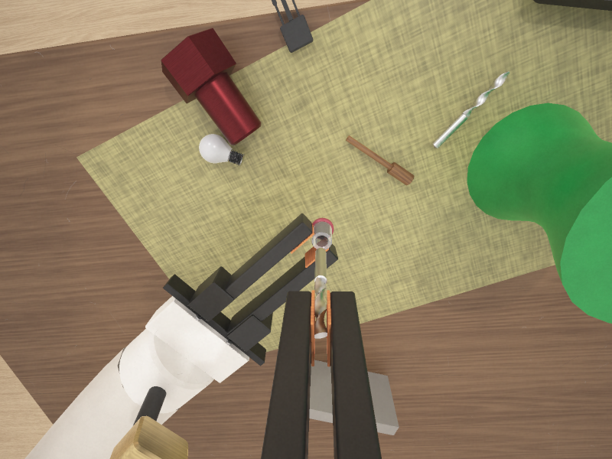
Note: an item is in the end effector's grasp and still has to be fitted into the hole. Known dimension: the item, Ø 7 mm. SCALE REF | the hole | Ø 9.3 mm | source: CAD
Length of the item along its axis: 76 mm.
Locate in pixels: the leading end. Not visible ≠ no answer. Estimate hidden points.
x=320, y=251
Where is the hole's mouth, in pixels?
x=321, y=241
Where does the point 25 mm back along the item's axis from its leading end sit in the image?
x=320, y=272
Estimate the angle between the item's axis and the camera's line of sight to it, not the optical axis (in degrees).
29
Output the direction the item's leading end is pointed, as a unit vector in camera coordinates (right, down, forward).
[0.04, -0.42, 0.91]
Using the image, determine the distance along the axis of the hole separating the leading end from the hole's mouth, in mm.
24.2
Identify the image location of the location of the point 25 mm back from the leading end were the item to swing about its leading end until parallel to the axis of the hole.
x=319, y=272
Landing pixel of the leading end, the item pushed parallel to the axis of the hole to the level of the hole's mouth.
x=321, y=235
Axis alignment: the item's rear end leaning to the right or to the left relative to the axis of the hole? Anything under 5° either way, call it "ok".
ok
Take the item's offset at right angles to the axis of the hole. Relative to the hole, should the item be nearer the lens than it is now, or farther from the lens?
Farther
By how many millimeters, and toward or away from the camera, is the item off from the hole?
4.9 mm toward the camera.
